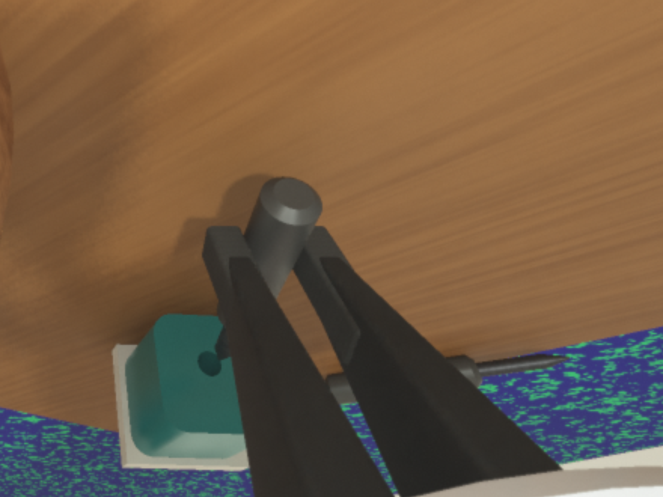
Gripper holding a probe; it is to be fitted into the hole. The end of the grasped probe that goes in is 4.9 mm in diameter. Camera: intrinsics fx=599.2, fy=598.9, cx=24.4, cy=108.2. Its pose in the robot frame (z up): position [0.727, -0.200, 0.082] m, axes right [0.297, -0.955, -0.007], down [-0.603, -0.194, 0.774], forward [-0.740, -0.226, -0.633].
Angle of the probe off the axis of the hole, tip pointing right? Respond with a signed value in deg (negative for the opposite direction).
10

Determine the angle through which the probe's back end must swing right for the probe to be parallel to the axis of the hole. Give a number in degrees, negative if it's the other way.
10

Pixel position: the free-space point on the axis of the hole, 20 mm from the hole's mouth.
(235, 341)

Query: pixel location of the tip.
(219, 359)

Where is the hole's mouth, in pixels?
(209, 363)

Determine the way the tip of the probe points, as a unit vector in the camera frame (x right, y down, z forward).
[0.06, 0.69, 0.72]

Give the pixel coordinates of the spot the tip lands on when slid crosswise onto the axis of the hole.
(222, 352)

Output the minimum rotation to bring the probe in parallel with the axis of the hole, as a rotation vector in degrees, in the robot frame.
[1, -5, -10]

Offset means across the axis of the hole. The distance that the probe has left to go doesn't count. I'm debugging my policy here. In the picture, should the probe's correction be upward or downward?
Upward

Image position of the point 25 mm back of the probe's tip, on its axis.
(236, 320)

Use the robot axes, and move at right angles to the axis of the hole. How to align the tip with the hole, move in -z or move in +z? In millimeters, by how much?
2.1 mm -z

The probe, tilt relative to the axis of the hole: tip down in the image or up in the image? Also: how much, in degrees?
5° down

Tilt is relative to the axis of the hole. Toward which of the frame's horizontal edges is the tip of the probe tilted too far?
Toward the bottom edge

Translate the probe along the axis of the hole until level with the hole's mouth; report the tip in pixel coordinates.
(206, 370)

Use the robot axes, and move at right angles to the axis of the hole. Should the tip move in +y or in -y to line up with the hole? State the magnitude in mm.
1.4 mm -y

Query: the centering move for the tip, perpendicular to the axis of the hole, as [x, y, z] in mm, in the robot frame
[0.3, -1.4, -2.1]
